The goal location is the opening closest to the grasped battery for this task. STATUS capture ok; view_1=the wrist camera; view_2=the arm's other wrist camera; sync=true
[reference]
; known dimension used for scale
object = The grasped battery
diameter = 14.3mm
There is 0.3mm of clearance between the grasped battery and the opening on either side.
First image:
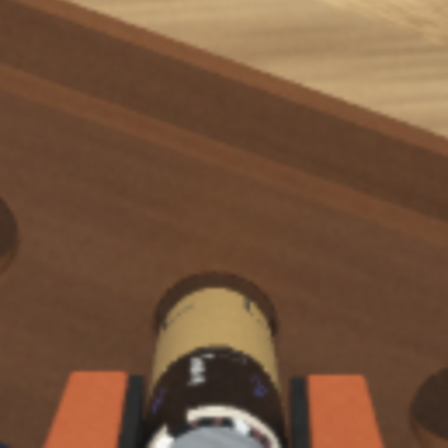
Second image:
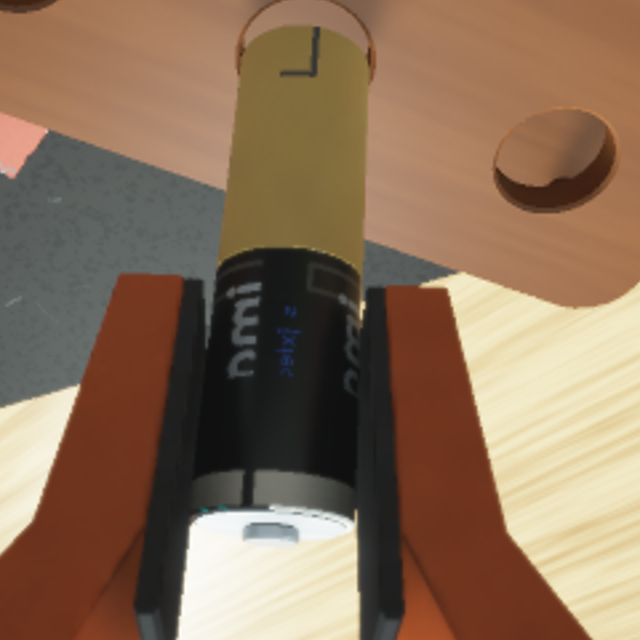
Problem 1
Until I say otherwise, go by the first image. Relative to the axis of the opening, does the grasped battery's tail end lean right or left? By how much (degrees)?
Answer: 1° right
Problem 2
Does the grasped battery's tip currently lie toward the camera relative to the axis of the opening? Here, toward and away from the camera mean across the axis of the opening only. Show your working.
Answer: The first image: tip at [214, 351], opening at [215, 331]
The second image: tip at [305, 67], opening at [305, 62]
Let g be the gap along the axis, d the offset away from the first image's camera, and s the offset to the right in the first image
s ≈ 0.1 mm
In the first image it looks 2.1 mm out along the axis: 0.59 g + 0.81 d = 2.1
In the second image it looks 0.5 mm out along the axis: 0.46 g - 0.89 d - 0.06 s = 0.5
Solving: g = 2.5 mm, d = 0.7 mm
Answer: no
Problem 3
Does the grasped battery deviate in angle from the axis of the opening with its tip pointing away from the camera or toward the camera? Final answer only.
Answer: away
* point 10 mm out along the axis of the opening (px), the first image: [212, 388]
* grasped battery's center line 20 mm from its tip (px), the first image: [214, 402]
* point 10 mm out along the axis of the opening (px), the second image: [304, 106]
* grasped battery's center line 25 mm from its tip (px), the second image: [290, 266]
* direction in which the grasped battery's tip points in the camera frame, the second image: [0.04, -0.89, 0.45]
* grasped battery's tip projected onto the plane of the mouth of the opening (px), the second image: [305, 56]
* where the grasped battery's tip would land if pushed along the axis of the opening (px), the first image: [215, 336]
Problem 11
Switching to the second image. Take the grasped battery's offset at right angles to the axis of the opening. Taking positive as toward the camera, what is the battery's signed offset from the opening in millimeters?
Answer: +0.7 mm
